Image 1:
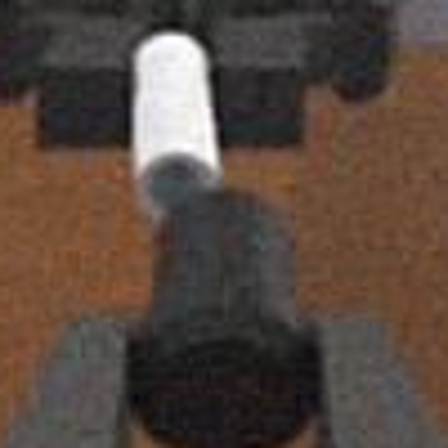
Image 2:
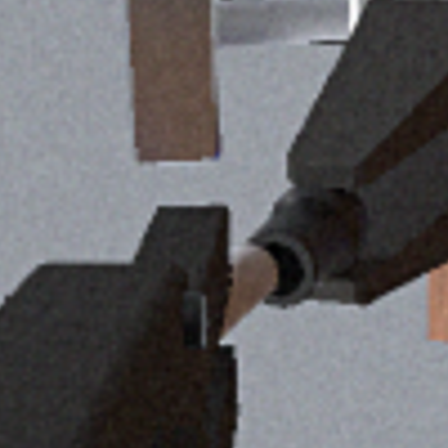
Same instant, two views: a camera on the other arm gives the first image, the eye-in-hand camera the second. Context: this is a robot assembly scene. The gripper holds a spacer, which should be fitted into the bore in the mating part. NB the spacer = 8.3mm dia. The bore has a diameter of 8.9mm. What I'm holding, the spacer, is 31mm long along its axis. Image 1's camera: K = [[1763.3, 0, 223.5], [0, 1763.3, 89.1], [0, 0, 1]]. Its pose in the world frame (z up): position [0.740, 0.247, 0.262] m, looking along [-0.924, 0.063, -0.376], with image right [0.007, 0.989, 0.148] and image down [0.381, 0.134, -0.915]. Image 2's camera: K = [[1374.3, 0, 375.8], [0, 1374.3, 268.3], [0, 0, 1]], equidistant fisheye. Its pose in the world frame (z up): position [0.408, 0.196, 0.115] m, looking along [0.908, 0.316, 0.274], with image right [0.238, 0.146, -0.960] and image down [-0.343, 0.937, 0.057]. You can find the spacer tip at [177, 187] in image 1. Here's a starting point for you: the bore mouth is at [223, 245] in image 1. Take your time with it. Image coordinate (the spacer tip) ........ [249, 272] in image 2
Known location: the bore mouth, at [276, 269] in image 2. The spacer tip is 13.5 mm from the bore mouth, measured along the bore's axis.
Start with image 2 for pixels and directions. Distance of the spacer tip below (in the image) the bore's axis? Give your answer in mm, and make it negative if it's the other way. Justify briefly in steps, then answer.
Tip at [249, 272], bore at [276, 269]
Gap along the axis ≈ 13.5 mm
Pushed straight in, it lands at [282, 241]
Its miss has a component of 29.1 px toward the top of the picture
Scale that way ≈ 6.22 px/mm
Offset = 29.1 / 6.22 = 4.7 mm
Answer: -4.7

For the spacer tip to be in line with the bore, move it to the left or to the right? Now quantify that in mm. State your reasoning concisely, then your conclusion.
Tip at [249, 272], bore at [276, 269]
Gap along the axis ≈ 13.5 mm
Pushed straight in, it lands at [282, 241]
Its miss has a component of 6.9 px to the right
Scale that way ≈ 6.26 px/mm
Offset = 6.9 / 6.26 = 1.1 mm
Answer: left, 1.1 mm

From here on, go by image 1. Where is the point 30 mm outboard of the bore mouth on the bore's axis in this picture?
[223, 107]

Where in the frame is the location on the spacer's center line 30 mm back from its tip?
[169, 69]

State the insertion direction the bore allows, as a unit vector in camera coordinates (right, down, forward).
[0.00, 0.42, -0.91]

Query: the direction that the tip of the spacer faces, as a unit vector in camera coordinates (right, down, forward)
[0.05, 0.41, -0.91]

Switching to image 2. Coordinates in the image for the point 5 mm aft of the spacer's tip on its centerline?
[237, 283]

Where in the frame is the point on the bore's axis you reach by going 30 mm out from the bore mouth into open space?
[198, 348]

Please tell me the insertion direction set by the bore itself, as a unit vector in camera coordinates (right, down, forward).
[0.28, -0.35, 0.89]

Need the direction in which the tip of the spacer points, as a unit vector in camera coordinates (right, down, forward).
[0.27, -0.30, 0.92]

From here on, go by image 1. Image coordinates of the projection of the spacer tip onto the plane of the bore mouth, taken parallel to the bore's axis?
[174, 256]
